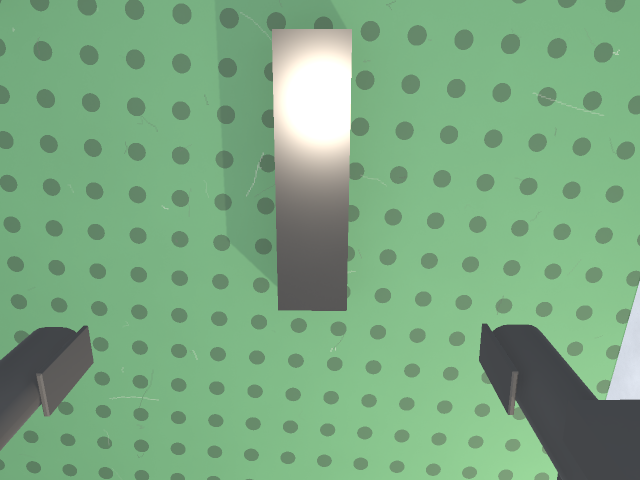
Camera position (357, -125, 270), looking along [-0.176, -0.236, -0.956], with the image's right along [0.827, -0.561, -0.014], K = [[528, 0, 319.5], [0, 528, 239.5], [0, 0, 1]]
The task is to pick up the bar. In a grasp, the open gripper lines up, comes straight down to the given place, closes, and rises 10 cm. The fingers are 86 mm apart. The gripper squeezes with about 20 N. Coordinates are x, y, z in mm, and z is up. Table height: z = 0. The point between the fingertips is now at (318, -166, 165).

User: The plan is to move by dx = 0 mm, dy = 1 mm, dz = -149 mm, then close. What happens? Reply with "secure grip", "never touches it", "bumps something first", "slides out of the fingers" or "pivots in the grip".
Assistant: secure grip

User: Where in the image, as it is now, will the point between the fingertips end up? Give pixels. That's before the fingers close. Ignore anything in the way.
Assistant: (307, 195)
